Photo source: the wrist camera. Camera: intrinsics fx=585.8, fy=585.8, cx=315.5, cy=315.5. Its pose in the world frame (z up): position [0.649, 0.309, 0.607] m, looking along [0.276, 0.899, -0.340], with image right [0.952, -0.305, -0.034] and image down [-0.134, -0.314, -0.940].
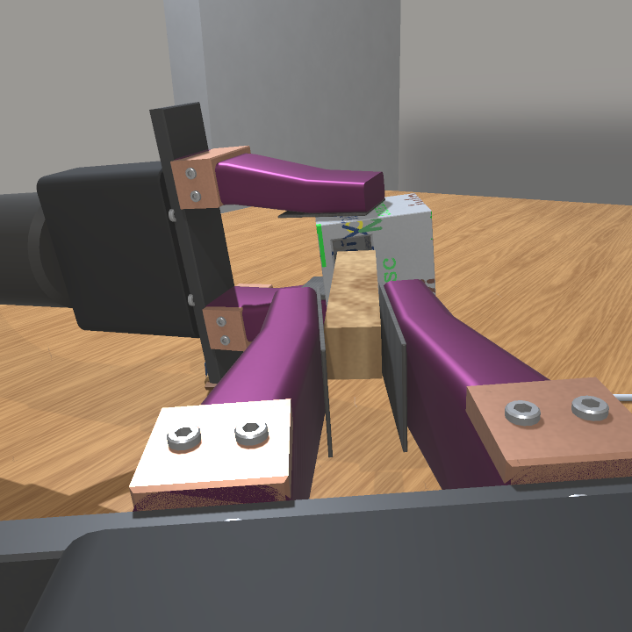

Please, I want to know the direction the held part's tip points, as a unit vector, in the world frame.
[0.38, 0.93, 0.00]

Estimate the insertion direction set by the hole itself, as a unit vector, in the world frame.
[0.28, 0.96, 0.04]

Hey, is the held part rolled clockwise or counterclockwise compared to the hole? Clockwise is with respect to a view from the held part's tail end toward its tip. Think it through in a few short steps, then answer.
Across its tip, its midline runs from (338, 269) to (375, 268)
Matched to the hole, that would run from (338, 271) to (375, 267)
So it's rolled about 4° clockwise
Answer: clockwise

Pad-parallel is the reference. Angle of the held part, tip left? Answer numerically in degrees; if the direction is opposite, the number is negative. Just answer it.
-6

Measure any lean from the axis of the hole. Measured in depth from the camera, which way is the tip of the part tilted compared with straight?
Away from the camera

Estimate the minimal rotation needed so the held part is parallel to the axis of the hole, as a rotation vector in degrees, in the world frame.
[2, -1, 6]

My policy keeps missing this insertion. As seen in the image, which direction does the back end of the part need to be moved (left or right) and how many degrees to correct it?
Right, 5 degrees

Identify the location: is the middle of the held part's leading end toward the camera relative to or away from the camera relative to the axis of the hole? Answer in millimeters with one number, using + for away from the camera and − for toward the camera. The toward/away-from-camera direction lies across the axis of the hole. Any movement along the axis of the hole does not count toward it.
-0.1

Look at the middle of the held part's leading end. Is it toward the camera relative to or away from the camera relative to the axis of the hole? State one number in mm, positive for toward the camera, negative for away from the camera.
0.1

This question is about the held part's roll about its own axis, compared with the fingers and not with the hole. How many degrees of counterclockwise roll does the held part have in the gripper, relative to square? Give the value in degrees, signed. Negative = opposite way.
0

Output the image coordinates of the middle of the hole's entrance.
(353, 257)

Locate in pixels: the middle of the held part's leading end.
(357, 269)

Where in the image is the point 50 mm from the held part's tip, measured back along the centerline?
(354, 329)

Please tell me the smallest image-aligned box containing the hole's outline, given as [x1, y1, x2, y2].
[332, 236, 374, 277]

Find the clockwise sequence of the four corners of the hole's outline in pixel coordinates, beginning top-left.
(332, 241), (370, 236), (374, 272), (336, 277)

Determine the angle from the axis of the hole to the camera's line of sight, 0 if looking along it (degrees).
17°

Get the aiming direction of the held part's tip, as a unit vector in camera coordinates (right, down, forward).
[0.08, -0.34, 0.94]

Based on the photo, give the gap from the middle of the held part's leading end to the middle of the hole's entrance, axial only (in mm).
13.2 mm

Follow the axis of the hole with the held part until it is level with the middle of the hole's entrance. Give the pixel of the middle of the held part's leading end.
(353, 256)

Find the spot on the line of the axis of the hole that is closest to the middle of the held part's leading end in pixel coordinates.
(357, 269)
